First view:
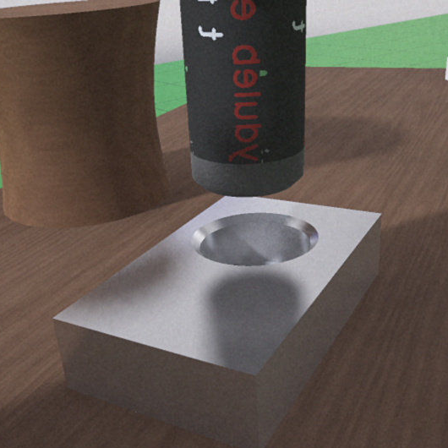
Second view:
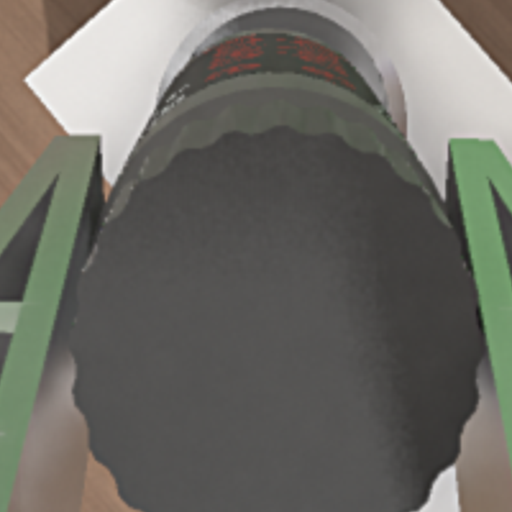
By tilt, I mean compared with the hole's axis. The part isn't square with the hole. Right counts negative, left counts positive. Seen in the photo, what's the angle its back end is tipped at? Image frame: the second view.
-2°
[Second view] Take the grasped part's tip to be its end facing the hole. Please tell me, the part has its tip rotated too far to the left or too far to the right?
Too far to the left.
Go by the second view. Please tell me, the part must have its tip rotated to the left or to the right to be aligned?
To the right.
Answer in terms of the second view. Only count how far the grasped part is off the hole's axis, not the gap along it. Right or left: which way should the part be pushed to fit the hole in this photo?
It should be pushed to the right.
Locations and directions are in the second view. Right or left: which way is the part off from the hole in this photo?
It's off to the left.
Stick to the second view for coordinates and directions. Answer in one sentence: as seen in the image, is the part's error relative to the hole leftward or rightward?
Its error is leftward.
